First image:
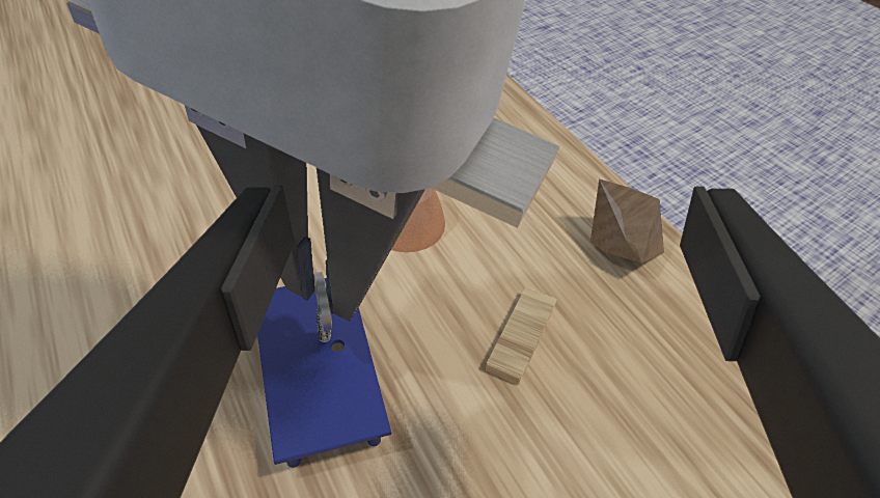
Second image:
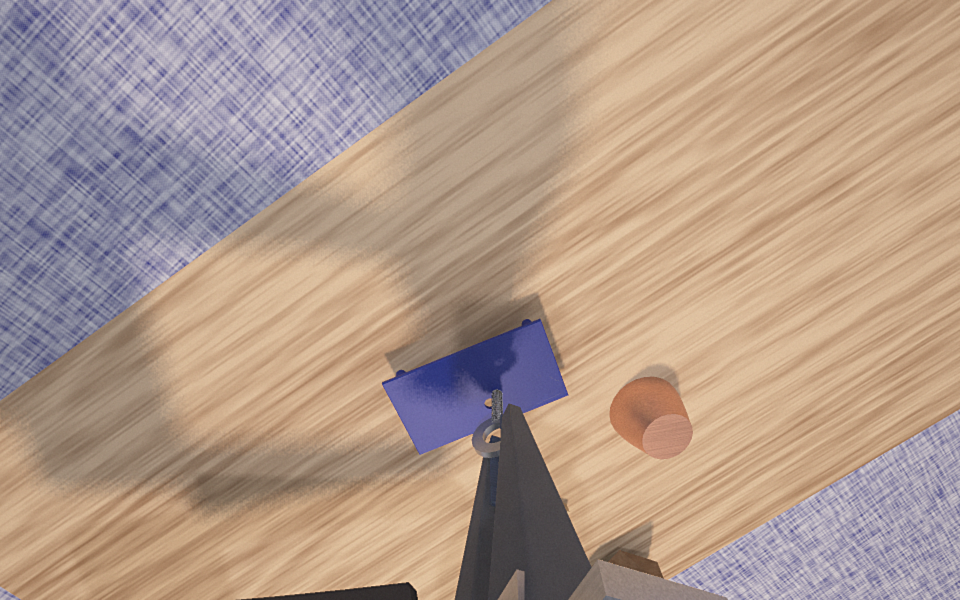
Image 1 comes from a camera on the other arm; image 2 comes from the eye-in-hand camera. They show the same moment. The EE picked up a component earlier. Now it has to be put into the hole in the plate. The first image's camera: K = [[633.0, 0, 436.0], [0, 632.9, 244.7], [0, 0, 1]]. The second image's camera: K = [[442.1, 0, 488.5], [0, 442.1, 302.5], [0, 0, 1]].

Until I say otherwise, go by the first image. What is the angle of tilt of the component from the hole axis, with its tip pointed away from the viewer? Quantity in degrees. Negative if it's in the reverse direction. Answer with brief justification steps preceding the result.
If it were straight, the component would be seen about 35° from end-on
It's seen about 26° from end-on
Its tail end leans 35 - 26 = 9° toward the viewer, so its tip points away from the viewer
Answer: 9
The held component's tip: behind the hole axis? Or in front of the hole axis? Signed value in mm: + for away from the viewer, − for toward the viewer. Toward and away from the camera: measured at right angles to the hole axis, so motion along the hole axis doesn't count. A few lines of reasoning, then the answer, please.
The first image: tip at (324, 336), hole at (337, 345)
The second image: tip at (497, 393), hole at (490, 403)
Let g be the gap along the axis, d the offset away from the first image's camera, and s the offset to the right in the first image
s ≈ -4.2 mm
In the first image it looks 4.2 mm out along the axis: 0.56 g + 0.83 d + 0.01 s = 4.2
In the second image it looks 3.8 mm across the axis (right is positive): 0.99 d + 0.13 s = 3.8
Solving: g = 1.1 mm, d = 4.4 mm
Answer: 4.4
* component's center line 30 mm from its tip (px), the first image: (322, 297)
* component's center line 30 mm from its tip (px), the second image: (497, 439)
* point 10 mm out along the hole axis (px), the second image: (493, 415)
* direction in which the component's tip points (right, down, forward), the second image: [0.01, -0.40, 0.92]
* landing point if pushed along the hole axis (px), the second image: (496, 392)
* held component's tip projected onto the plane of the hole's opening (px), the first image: (325, 338)
